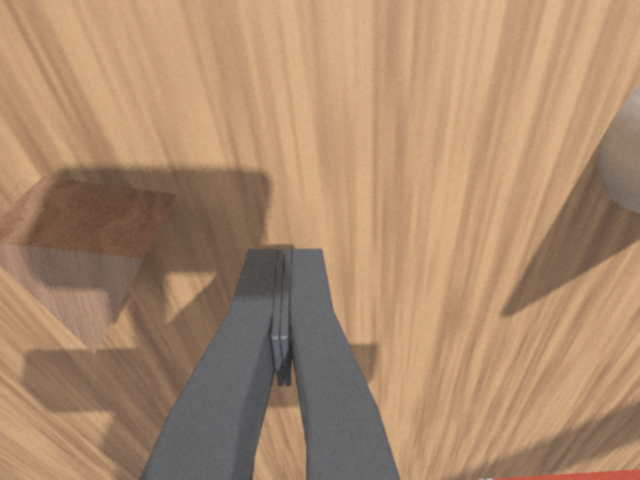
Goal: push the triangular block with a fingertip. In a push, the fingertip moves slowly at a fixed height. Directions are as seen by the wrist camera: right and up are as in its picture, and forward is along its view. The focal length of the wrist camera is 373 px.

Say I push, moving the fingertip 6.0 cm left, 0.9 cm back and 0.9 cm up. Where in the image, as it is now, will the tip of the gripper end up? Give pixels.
(74, 247)

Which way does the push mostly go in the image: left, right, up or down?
left

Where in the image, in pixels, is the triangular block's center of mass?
(98, 253)

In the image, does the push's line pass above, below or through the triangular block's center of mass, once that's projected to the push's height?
Above it

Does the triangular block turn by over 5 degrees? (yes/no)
yes

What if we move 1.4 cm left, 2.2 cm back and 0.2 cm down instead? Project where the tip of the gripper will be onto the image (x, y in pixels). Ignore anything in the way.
(222, 292)
